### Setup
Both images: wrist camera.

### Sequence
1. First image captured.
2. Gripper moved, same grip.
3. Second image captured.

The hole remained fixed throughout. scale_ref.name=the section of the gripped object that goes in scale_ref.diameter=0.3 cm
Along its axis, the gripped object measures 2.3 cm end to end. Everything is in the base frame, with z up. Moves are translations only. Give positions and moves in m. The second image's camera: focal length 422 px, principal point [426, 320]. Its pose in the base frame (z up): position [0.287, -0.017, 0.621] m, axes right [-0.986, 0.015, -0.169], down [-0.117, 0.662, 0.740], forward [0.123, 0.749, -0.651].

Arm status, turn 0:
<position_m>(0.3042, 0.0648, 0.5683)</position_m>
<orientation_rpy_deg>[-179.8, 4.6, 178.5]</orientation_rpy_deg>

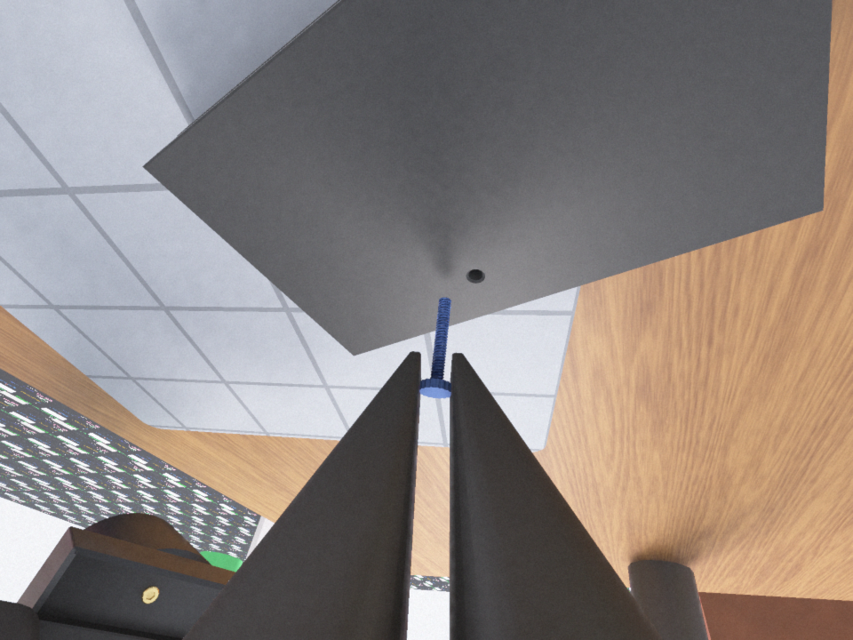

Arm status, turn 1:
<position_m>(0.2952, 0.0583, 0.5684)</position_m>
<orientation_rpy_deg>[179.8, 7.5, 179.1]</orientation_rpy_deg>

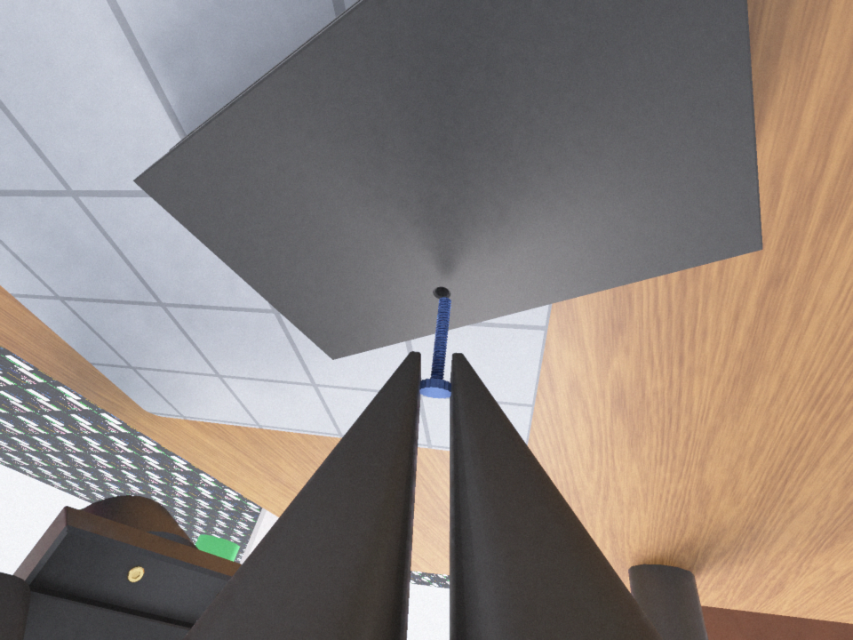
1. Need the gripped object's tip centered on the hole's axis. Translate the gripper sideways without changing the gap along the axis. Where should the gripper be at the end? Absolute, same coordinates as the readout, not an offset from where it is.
(0.2966, 0.0606, 0.5684)
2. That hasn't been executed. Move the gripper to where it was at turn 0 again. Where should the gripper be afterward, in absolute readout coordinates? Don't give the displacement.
(0.3042, 0.0648, 0.5683)
